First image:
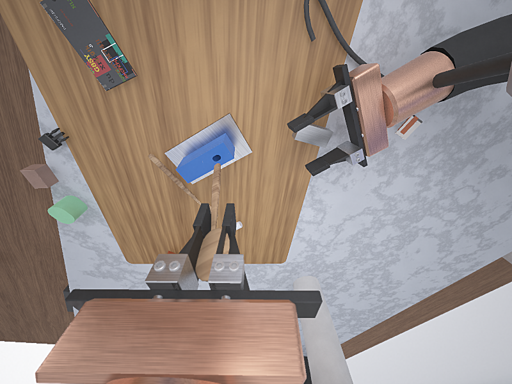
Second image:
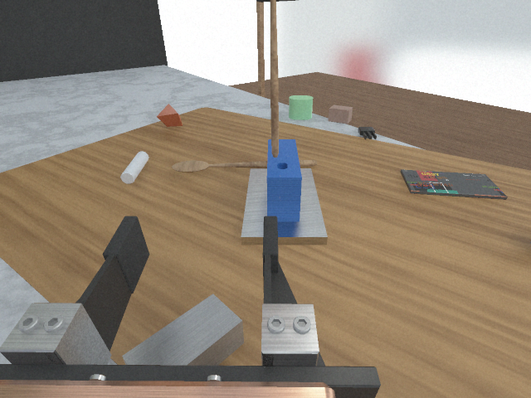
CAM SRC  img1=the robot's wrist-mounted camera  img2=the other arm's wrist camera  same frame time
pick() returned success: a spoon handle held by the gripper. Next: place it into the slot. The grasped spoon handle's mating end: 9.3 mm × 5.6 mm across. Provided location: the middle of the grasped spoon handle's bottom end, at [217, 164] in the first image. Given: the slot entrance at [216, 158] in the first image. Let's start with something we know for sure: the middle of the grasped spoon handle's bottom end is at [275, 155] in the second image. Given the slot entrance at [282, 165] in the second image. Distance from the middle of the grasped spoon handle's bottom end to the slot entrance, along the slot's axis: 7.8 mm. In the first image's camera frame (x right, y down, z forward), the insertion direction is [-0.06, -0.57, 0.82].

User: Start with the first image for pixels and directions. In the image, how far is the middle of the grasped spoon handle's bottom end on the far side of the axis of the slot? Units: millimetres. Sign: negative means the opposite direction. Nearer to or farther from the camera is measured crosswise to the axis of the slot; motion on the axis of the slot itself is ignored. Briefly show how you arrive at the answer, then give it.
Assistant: The first image: leading end at [217, 164], slot at [216, 158]
The second image: leading end at [275, 155], slot at [282, 165]
Let g be the gap along the axis, d the offset away from the first image's camera, and s the offset to the right in the first image
s ≈ 3.1 mm
In the first image it looks 7.9 mm out along the axis: 0.43 g + 0.9 d - 0.01 s = 7.9
In the second image it looks 7.7 mm out along the axis: 0.9 g + 0.31 d - 0.3 s = 7.7
Solving: g = 7.8 mm, d = 5.1 mm
=> +5.1
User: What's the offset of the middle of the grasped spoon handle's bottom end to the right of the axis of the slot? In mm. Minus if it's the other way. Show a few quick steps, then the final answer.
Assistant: Leading end at [217, 164], slot at [216, 158]
Gap along the axis ≈ 7.8 mm
Pushed straight in, it lands at [218, 162]
Its miss has a component of 2.4 px right
Scale that way ≈ 0.76 px/mm
Offset = 2.4 / 0.76 = 3.2 mm
=> +3.2
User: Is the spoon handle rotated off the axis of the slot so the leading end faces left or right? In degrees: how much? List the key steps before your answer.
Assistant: Leading end at [217, 164]
50 mm back along its center line: [216, 183]
If it were straight, that would be at [212, 184]
The difference has a component of 3.4 px right
At about 0.93 px/mm, that's 3.4 / 0.93 = 3.7 mm
Its rear end leans asin(3.7 / 50) = 4° that way, so its leading end points left
=> left, 4 deg
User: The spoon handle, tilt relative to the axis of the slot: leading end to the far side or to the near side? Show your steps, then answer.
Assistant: Leading end at [217, 164]
50 mm back along its center line: [216, 183]
If it were straight, that would be at [212, 184]
The difference has a component of 2.1 px to the near side
At about 0.76 px/mm, that's 2.1 / 0.76 = 2.8 mm
Its rear end leans asin(2.8 / 50) = 3° that way, so its leading end points to the far side
=> far side
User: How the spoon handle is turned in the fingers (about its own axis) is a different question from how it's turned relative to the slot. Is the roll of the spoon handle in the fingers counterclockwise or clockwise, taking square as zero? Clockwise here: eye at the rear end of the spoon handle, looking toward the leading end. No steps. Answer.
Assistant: counterclockwise
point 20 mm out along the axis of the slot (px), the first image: [214, 164]
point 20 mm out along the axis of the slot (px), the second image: [282, 142]
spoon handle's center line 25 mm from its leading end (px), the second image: [274, 126]
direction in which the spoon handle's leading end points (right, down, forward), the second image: [0.03, 0.81, 0.59]
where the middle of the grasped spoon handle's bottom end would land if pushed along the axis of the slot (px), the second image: [275, 165]
